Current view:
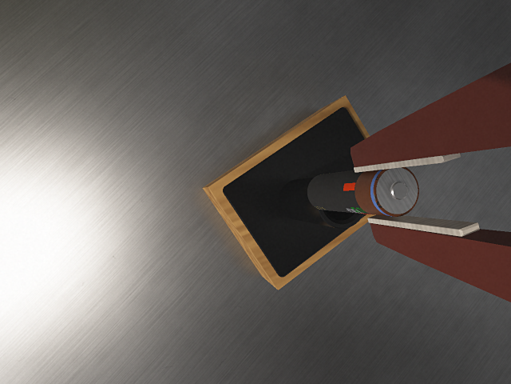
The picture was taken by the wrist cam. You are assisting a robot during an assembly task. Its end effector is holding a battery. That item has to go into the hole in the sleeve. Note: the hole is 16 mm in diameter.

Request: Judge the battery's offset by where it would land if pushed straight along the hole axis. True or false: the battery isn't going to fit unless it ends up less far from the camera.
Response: False

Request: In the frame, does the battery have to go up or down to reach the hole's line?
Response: It has to go down in the frame.
